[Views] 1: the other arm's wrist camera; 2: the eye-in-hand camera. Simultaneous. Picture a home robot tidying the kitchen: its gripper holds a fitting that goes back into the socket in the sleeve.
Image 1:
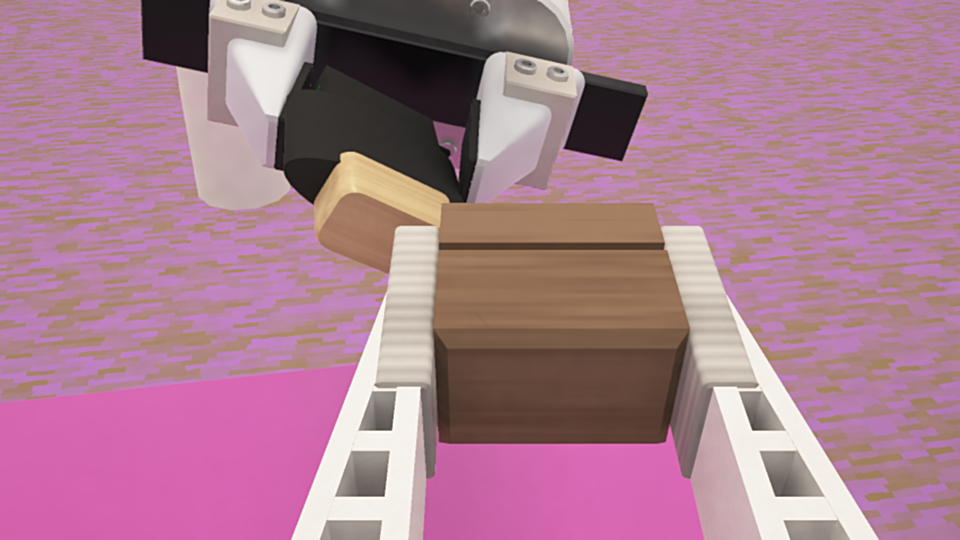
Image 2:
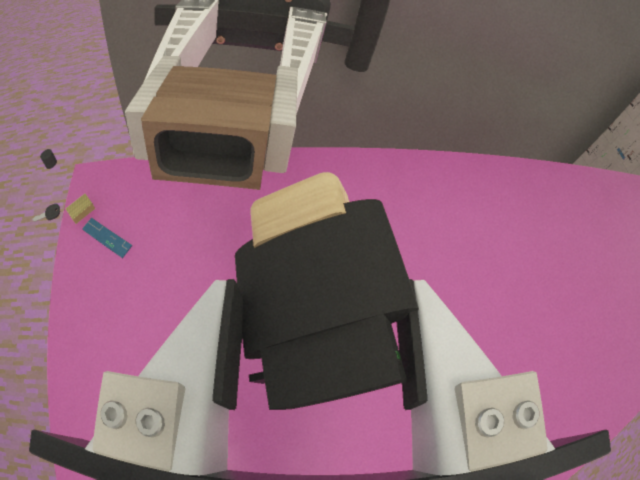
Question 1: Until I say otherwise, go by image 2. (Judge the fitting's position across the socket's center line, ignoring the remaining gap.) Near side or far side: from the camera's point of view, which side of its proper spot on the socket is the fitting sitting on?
Far side

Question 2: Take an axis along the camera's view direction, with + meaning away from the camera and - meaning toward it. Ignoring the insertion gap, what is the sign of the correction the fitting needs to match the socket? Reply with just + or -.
-

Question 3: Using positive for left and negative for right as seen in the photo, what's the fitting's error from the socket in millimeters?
-29 mm

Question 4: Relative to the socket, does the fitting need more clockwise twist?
Yes.

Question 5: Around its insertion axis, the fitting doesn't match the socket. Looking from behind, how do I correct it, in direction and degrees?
Clockwise by 34°

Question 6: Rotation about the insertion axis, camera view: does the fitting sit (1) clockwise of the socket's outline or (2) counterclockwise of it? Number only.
2

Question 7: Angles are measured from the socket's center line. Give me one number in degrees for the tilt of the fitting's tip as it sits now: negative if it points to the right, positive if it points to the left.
+10°

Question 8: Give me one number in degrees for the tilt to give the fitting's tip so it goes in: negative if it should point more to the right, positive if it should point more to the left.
-10°

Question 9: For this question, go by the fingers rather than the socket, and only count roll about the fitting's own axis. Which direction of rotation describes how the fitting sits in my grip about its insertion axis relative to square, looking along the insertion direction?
Counterclockwise
